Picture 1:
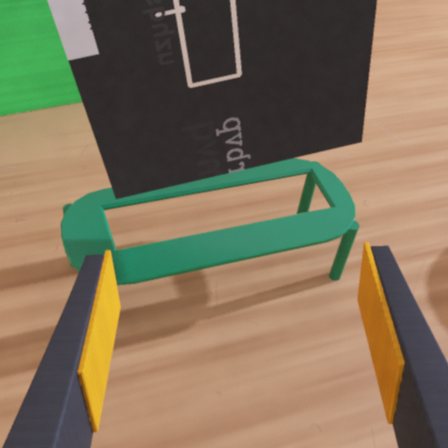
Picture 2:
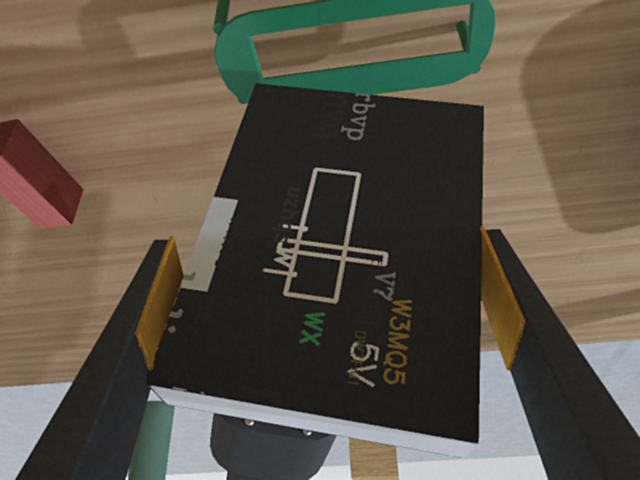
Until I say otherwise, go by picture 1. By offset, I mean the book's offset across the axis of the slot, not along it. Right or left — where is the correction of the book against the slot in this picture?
Left
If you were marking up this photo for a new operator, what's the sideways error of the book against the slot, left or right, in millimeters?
Right, 2 mm
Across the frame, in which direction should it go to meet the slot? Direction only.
left
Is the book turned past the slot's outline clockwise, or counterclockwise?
clockwise
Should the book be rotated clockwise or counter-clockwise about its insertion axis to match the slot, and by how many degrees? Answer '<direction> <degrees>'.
counter-clockwise 7
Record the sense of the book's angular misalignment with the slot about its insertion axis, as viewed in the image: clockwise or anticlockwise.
clockwise
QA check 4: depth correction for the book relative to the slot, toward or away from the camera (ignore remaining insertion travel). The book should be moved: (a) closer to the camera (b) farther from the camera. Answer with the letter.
b
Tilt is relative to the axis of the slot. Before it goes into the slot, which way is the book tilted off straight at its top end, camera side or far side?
Camera side
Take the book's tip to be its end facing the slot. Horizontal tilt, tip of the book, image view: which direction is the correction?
Left
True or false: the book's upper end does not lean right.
true
